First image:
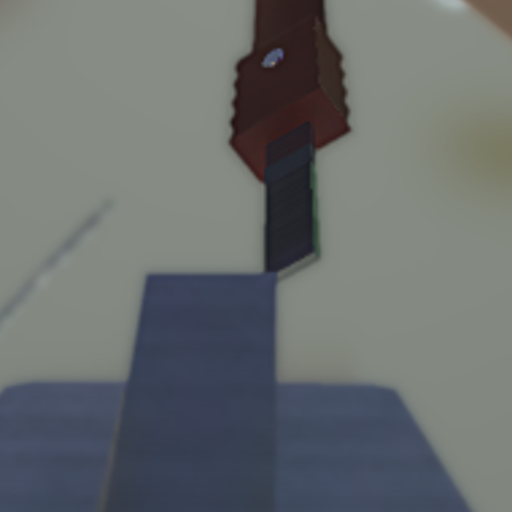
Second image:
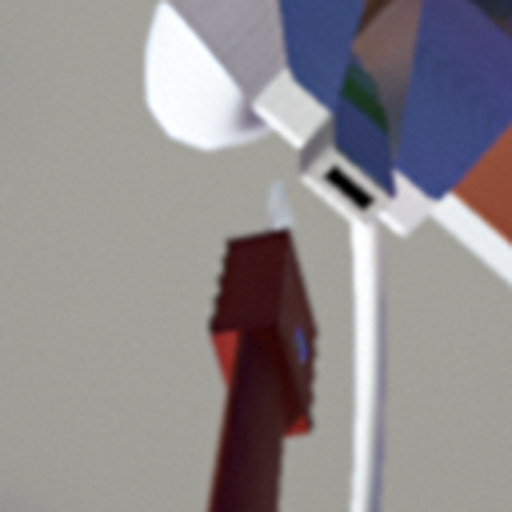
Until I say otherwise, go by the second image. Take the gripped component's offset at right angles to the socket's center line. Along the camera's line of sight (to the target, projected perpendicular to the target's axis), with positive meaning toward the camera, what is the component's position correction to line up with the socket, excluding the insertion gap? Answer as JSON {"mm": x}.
{"mm": -0.8}
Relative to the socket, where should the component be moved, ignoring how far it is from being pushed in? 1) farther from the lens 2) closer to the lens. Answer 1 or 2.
1
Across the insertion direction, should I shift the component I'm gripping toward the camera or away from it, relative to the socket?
I should shift it away from the camera.
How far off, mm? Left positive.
5.3 mm
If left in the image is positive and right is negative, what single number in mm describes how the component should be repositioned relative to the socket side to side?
-5.3 mm
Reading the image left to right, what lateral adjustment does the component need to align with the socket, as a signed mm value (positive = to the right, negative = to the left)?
+5.3 mm
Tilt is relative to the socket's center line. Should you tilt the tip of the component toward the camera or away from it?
away
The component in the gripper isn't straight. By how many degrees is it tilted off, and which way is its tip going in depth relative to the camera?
2°, tip toward the camera
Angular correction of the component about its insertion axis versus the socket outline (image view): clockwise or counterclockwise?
counterclockwise
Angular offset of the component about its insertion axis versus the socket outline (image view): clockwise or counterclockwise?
clockwise
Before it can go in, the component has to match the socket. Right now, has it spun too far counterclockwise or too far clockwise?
clockwise
